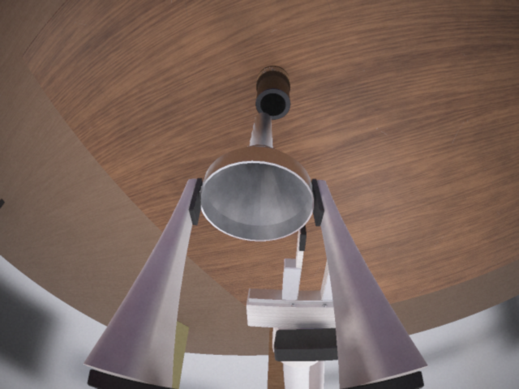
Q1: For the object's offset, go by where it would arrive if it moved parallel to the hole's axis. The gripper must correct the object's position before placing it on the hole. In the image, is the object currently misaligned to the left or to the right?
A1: To the left
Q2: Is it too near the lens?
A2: No
